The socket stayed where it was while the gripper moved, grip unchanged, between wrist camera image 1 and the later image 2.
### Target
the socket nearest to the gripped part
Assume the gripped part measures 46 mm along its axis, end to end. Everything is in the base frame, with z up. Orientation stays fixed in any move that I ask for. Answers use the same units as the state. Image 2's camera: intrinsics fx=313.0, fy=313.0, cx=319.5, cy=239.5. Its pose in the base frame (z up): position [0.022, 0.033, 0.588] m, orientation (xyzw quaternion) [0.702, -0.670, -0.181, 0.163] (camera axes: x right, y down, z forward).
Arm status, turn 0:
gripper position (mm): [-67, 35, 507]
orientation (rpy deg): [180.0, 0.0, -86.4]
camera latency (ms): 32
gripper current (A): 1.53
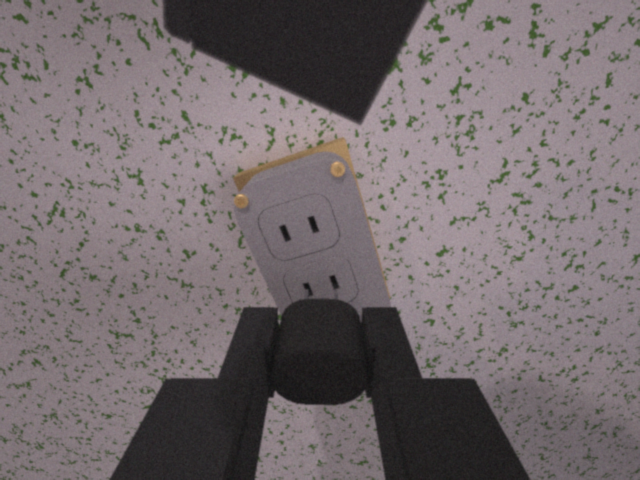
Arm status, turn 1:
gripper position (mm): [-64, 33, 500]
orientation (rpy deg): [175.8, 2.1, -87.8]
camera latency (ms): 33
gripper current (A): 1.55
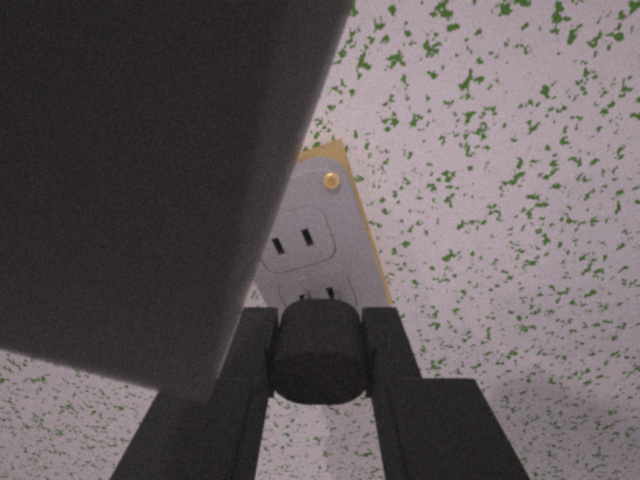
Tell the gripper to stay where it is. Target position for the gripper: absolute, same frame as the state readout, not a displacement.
[-64, 33, 500]
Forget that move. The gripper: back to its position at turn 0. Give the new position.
[-67, 35, 507]
